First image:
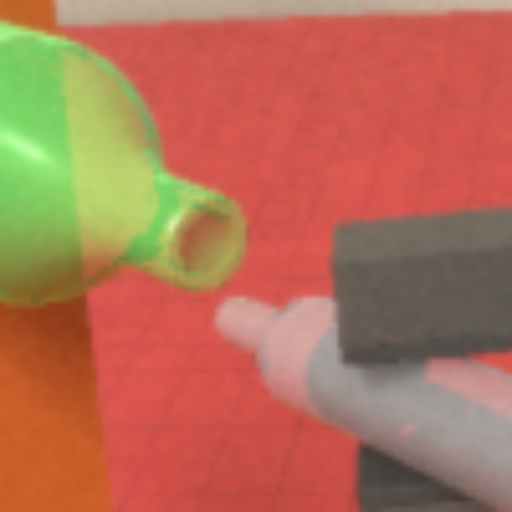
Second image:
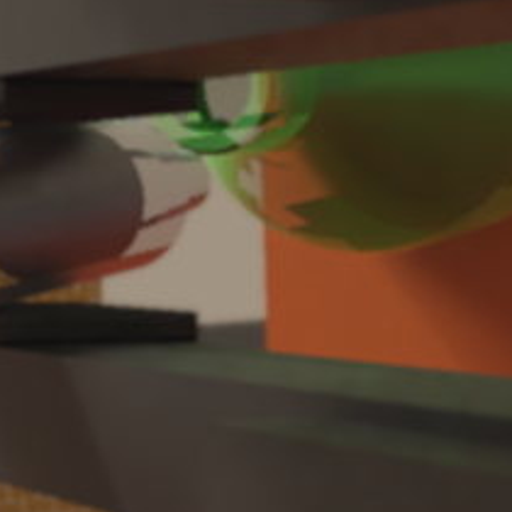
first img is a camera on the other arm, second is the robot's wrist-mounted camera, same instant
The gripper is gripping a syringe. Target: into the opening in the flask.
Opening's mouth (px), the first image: (208, 244)
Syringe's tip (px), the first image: (233, 317)
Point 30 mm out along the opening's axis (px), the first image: (397, 322)
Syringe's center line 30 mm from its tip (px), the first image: (427, 406)
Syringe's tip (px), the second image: (182, 180)
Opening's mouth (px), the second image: (206, 86)
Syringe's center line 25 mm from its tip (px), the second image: (31, 208)
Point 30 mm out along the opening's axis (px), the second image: (28, 101)
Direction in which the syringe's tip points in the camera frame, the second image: [0.54, -0.08, 0.84]
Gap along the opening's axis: 4 mm
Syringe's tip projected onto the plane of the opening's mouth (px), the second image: (203, 176)
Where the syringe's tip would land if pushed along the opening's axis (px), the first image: (210, 306)
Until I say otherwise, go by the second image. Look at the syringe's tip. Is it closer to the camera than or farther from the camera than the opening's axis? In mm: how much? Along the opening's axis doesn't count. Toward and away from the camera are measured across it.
Farther, 1 mm
